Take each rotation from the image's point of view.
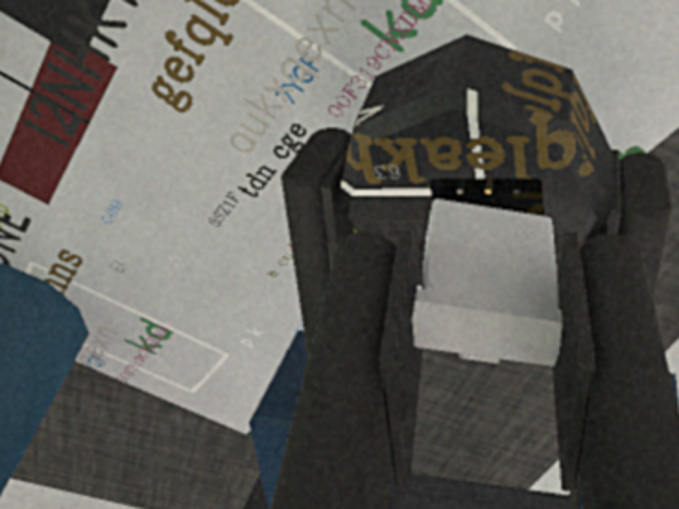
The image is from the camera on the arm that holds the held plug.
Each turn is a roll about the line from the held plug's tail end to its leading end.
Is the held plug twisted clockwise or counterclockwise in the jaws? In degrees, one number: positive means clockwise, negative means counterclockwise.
+11
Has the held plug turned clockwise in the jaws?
Yes
